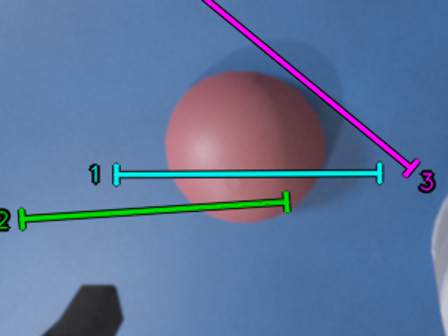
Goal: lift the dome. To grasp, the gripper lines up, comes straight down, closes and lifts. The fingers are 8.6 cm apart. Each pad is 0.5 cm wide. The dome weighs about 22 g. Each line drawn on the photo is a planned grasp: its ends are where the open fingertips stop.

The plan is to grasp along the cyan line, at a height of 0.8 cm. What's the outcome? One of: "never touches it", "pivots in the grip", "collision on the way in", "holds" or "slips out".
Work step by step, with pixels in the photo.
Open fingertips: (116, 174) and (379, 173)
Way in: clear.
The fingers overlap it by 1.8 cm from their tips.
Width at the pads: 4.7 cm
Once gripped, the pads press on it about 25° from head-on.
Weight: about 22 g
Center of mass: (242, 158), 0.7 cm horizontally from the middle of where it's gripped
The pads can hold that.
Answer: holds
